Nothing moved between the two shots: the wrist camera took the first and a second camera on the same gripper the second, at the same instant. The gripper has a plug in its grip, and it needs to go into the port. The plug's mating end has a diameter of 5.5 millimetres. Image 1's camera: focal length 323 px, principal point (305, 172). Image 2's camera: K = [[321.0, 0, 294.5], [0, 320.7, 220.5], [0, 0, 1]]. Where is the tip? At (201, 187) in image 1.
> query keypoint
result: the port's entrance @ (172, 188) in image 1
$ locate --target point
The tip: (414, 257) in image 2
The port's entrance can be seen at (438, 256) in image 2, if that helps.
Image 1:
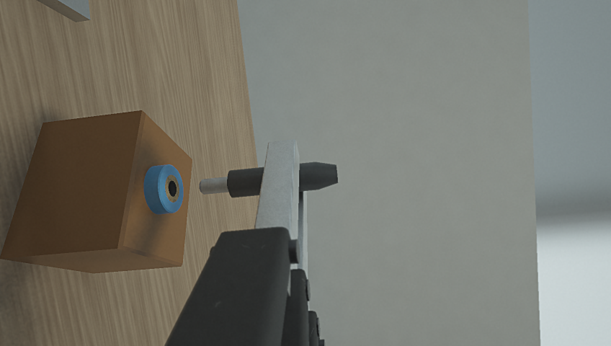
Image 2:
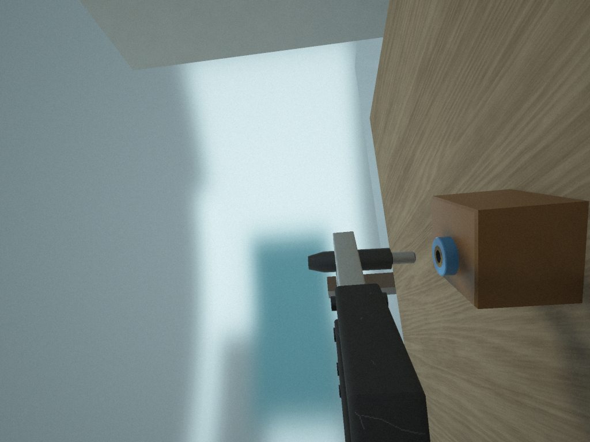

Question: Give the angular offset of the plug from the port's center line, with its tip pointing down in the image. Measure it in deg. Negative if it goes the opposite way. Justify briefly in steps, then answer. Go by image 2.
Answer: Tip at (414, 257)
30 mm back along its center line: (347, 260)
If it were straight, that would be at (347, 261)
The difference has a component of 1.3 px up in the image
At about 2.19 px/mm, that's 1.3 / 2.19 = 0.6 mm
Its back end leans asin(0.6 / 30) = 1° that way, so its tip points down in the image
Answer: 1
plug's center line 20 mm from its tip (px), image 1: (256, 181)
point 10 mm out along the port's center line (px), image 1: (199, 185)
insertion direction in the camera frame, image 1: [-0.99, 0.10, 0.09]
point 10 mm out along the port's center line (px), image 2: (415, 258)
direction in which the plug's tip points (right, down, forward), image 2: [0.99, -0.06, -0.09]
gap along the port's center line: 10.4 mm
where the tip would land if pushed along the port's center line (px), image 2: (438, 255)
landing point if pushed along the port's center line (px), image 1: (173, 189)
